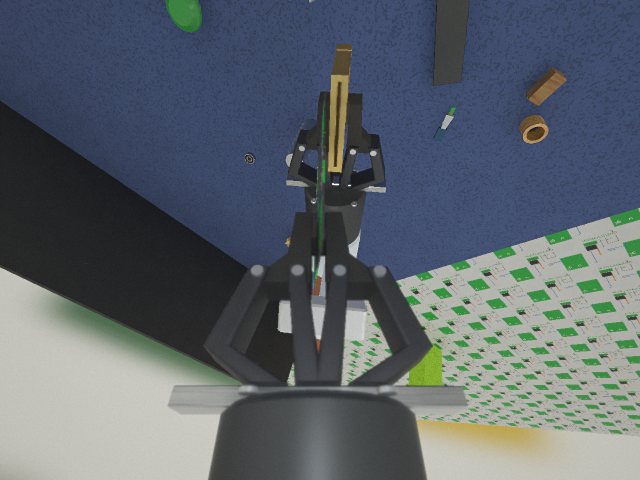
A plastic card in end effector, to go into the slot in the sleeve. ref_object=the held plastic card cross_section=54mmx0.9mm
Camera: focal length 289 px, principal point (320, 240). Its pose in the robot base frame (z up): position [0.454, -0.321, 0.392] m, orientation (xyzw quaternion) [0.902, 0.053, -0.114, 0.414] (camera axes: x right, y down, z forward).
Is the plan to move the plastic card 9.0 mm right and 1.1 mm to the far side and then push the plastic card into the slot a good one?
Not yet. Swing the plastic card's tail end 6° left and 9° to the near side, pivoting on its leading end. Turn it 5° counterclockwise, as seen from its tail end. Then make that move, and slide it straight in.
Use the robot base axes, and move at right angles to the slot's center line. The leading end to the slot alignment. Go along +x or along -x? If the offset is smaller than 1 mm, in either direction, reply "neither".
+x
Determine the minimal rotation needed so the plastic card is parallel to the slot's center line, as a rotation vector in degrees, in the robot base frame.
[-10, -5, 1]
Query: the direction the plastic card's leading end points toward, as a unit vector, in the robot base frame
[-0.22, 0.20, -0.95]
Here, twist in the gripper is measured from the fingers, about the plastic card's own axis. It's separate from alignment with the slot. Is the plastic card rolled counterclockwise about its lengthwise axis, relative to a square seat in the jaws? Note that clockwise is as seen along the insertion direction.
No
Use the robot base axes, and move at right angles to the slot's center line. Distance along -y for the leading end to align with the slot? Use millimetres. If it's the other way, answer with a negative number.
2.2
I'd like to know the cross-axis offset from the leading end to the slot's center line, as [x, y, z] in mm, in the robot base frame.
[8.7, -2.2, -1.3]
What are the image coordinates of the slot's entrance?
(337, 130)
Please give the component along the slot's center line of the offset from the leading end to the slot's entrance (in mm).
8.3 mm
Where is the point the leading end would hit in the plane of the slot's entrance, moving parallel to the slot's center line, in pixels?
(322, 126)
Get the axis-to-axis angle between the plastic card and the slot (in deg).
11°
